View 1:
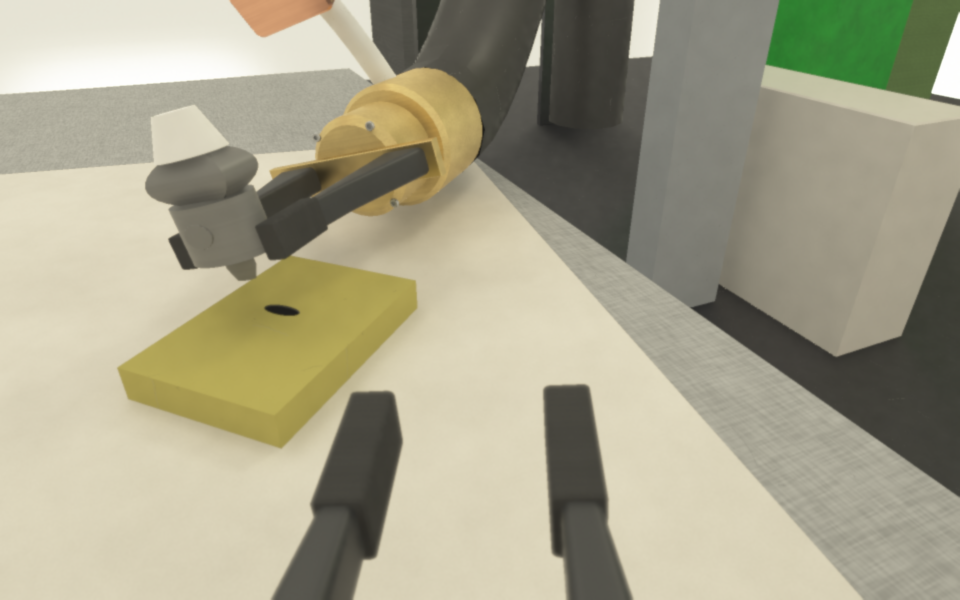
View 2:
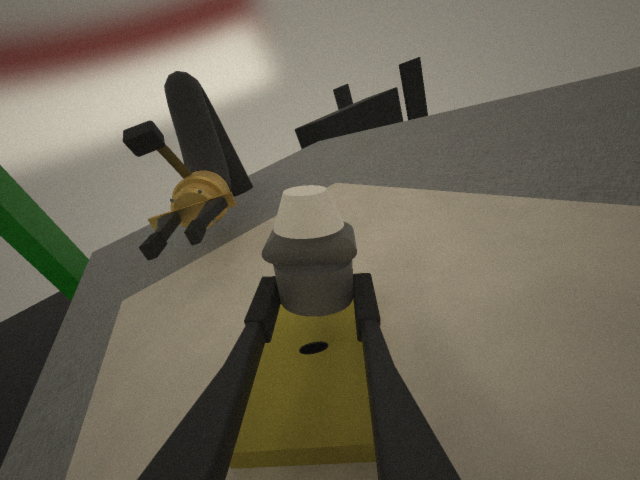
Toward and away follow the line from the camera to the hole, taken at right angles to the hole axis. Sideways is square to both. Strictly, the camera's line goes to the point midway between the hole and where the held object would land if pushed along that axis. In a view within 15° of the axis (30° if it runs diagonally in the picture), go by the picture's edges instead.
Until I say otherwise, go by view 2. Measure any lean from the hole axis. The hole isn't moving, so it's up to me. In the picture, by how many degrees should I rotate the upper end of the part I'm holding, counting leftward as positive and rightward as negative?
14°

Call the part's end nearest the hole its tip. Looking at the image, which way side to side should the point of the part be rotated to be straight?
Right

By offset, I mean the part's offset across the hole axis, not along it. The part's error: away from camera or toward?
Away from the camera.

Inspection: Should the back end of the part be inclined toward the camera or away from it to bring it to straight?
The back end should be inclined 6° away from the camera.

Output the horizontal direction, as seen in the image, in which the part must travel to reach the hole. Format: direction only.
left
